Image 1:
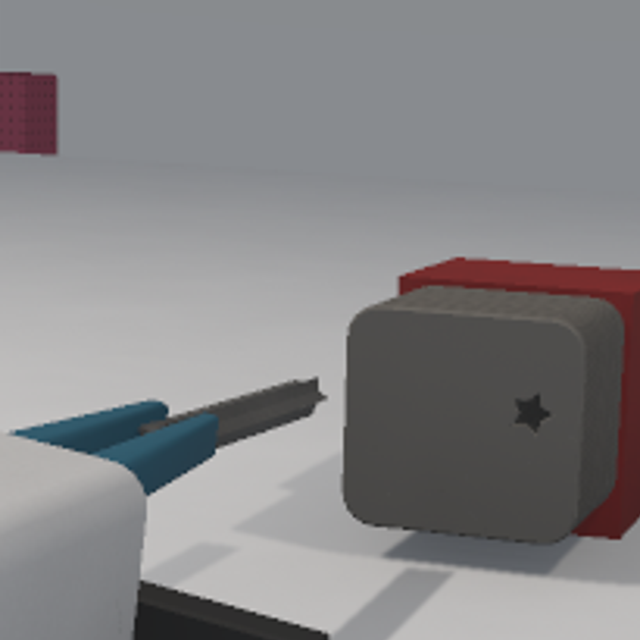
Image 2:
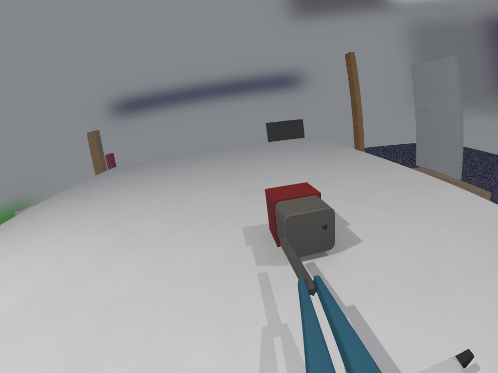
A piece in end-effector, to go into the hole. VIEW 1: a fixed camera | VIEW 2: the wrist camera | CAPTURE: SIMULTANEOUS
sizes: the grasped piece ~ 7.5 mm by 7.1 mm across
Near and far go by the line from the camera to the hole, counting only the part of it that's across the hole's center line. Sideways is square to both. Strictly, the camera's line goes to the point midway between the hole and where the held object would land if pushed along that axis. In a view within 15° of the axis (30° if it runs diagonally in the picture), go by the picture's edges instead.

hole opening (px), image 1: (530, 413)
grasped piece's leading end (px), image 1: (309, 394)
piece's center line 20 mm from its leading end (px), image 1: (272, 406)
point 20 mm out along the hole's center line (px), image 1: (504, 431)
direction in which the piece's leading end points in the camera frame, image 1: [0.29, -0.11, 0.95]
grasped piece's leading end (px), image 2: (283, 240)
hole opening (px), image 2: (325, 227)
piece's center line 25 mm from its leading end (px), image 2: (291, 254)
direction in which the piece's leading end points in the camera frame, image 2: [-0.11, -0.22, 0.97]
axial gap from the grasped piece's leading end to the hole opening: 9 mm
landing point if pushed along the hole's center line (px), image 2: (280, 235)
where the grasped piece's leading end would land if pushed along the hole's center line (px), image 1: (326, 387)

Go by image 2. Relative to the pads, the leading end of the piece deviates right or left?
left

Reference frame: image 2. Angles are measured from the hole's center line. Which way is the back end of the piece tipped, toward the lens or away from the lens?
Toward the lens

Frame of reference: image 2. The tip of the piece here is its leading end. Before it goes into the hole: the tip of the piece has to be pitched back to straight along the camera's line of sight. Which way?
Toward the lens

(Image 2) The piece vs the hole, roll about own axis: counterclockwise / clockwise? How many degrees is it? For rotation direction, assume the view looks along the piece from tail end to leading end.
6.8 degrees clockwise

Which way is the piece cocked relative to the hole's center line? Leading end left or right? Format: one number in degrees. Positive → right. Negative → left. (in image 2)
-1.5
